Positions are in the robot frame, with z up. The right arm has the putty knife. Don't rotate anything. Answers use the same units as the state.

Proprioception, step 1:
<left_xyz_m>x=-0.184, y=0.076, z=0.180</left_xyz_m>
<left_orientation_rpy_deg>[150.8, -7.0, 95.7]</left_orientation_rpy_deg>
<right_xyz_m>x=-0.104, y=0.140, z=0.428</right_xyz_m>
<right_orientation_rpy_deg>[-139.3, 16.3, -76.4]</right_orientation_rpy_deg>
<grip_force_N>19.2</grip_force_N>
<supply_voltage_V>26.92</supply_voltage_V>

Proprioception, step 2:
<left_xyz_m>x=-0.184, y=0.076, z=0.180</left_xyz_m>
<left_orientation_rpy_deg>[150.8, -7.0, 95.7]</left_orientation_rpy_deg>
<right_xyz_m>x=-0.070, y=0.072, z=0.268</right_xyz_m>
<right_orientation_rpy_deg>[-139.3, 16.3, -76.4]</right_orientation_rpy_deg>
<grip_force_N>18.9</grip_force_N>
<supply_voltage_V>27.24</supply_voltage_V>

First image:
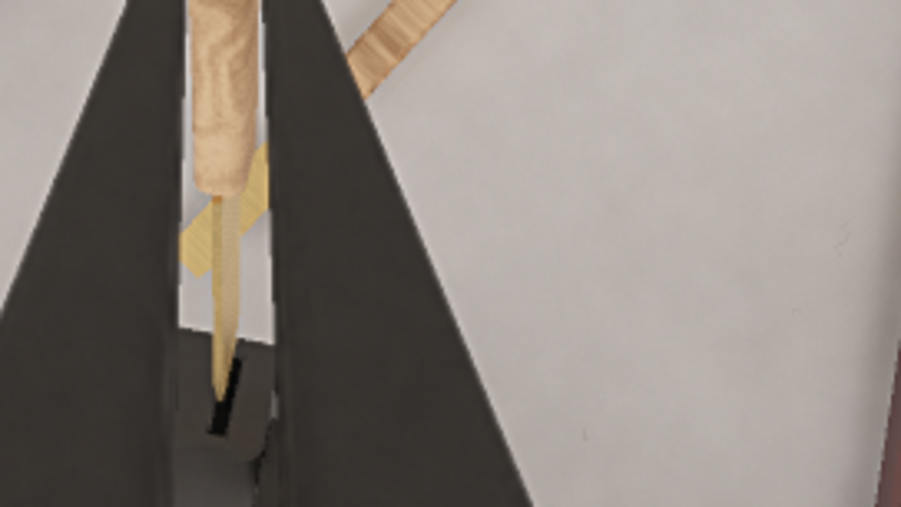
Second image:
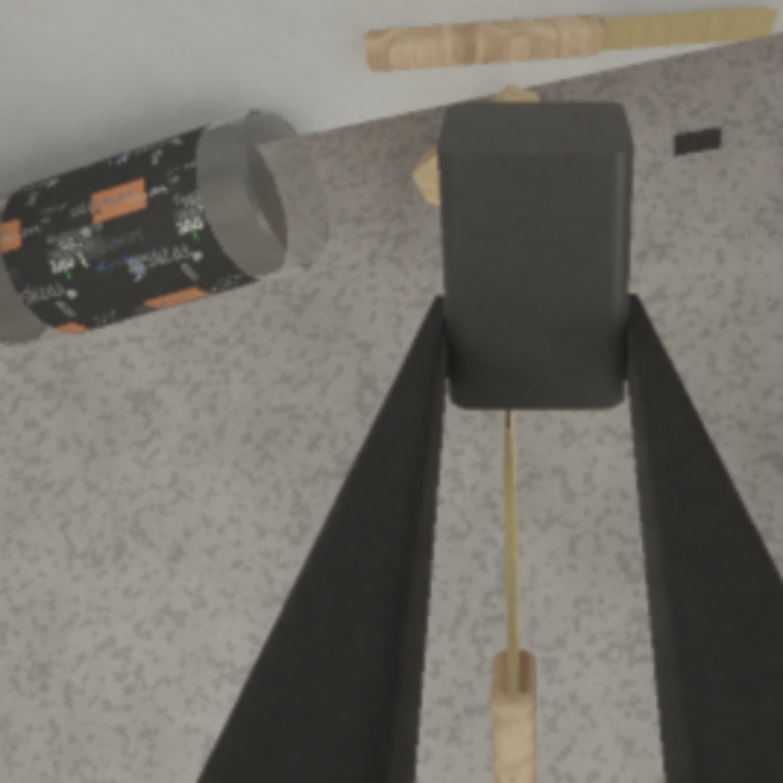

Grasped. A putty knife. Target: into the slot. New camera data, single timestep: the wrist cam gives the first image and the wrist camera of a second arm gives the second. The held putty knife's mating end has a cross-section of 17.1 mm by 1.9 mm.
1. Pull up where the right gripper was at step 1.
x=-0.104, y=0.140, z=0.428
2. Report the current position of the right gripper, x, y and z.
x=-0.070, y=0.072, z=0.268
